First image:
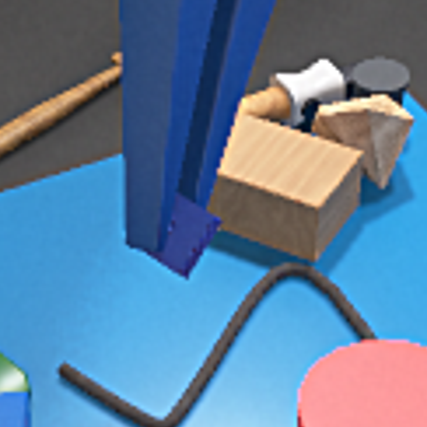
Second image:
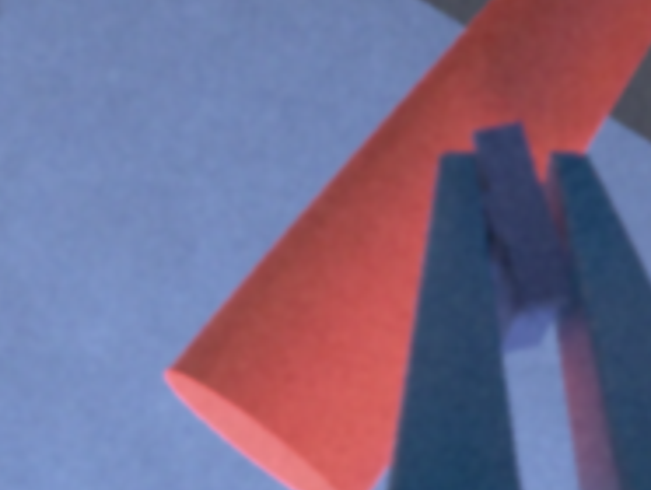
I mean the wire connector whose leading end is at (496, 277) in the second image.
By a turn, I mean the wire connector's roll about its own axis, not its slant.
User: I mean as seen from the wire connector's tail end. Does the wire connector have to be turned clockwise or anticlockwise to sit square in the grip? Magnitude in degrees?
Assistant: 12° clockwise
